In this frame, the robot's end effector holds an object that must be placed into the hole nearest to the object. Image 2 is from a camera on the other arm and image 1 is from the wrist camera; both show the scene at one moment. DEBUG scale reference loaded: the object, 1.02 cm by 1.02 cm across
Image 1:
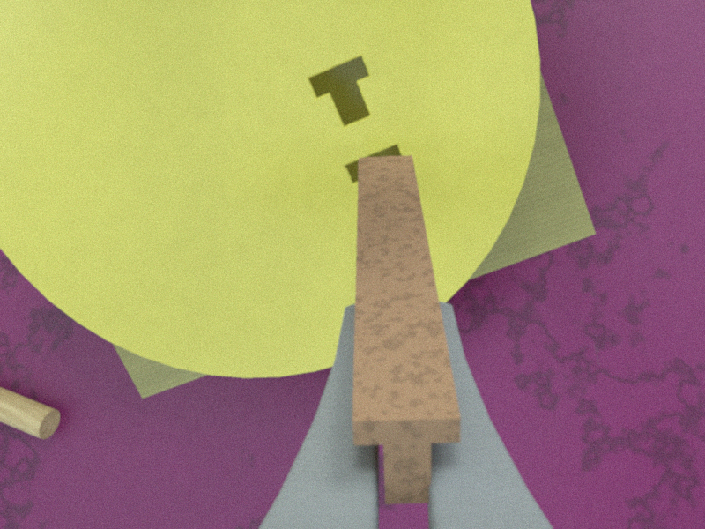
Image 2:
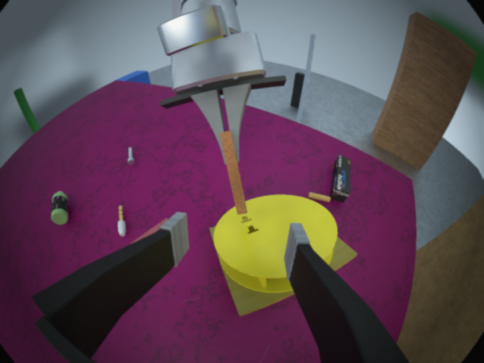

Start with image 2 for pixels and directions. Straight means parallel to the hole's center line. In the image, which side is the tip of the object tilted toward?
Right
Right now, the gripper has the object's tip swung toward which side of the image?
Right
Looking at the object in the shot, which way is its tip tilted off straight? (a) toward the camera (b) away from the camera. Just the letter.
a
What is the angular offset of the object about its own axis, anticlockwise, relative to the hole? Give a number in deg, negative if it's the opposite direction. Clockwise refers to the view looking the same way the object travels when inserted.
-20
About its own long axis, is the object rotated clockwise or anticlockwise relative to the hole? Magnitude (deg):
20 deg clockwise
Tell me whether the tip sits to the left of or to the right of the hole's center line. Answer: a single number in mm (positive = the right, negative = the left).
-2
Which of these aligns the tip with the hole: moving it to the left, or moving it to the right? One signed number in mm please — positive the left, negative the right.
-2
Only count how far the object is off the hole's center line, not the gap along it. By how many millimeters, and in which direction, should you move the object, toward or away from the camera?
2 mm away from the camera
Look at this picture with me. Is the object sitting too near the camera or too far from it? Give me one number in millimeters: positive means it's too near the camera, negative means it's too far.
+2 mm
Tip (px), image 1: (386, 181)
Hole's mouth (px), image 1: (381, 181)
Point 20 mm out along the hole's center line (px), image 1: (377, 204)
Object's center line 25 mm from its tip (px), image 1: (389, 232)
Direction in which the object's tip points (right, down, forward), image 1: [0.01, -0.43, 0.90]
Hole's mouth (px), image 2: (245, 218)
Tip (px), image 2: (242, 211)
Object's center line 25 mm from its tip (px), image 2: (237, 189)
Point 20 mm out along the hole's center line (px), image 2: (242, 203)
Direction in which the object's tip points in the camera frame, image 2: [0.19, 0.94, 0.27]
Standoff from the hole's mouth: 11 mm
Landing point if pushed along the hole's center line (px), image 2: (243, 220)
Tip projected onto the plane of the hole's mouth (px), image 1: (387, 170)
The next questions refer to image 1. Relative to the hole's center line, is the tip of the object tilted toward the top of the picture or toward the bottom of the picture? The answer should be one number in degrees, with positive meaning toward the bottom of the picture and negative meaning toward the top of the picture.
-7
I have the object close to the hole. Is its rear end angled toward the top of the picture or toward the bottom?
Bottom
